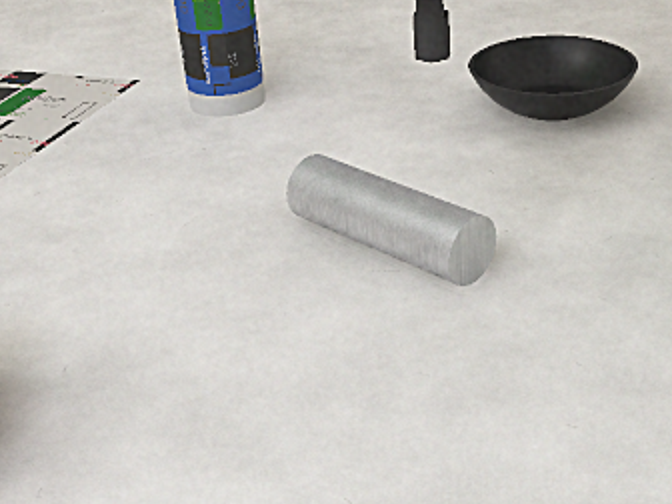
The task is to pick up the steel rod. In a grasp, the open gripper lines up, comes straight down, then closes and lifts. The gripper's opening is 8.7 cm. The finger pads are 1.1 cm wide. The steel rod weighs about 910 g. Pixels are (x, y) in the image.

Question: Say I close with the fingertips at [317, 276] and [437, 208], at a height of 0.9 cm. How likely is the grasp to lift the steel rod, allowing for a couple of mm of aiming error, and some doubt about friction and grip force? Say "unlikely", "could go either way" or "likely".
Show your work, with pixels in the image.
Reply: Way in: clear.
The fingers overlap it by 2.7 cm from their tips.
Width at the pads: 3.5 cm
Once gripped, the pads press on it head-on.
Weight: about 910 g
Center of mass: [387, 216], 0.4 cm horizontally from the middle of where it's gripped
The pads can hold that.
Answer: likely
